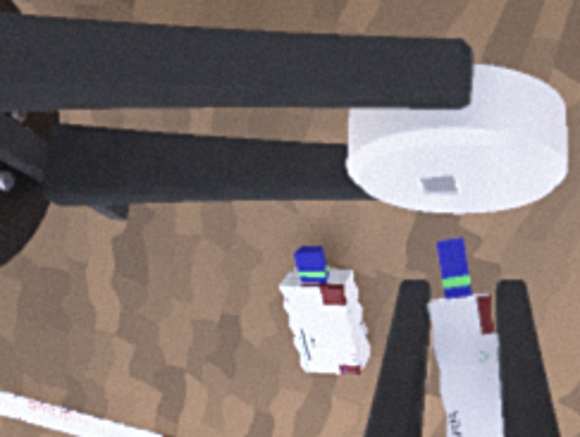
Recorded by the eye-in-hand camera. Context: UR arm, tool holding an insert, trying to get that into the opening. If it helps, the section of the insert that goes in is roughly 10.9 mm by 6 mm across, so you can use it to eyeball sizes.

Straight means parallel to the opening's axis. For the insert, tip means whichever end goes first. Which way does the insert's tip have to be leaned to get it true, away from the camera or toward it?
Away
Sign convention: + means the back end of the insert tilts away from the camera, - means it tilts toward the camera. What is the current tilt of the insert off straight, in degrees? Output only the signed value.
+13
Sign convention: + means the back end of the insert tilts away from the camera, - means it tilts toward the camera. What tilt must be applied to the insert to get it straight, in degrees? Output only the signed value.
-13
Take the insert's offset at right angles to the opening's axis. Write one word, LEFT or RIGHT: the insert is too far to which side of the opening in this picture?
RIGHT
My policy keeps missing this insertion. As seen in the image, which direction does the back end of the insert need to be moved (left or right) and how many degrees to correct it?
Left, 9 degrees
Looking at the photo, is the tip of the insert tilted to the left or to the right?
To the left.
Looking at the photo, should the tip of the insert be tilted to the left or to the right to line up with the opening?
To the right.
